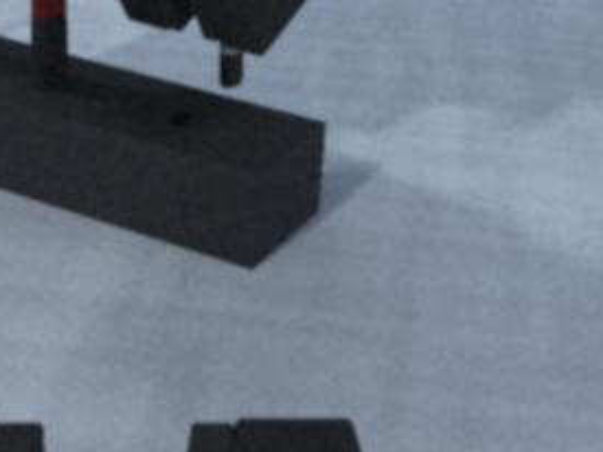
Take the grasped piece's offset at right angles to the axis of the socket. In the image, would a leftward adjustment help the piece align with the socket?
Yes
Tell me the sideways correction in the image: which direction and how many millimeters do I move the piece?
Left, 6.0 mm
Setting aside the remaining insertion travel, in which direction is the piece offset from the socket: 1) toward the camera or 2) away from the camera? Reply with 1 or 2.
2
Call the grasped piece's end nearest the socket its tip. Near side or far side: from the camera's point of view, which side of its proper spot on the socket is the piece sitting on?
Far side
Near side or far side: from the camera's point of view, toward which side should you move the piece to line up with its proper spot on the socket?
Near side
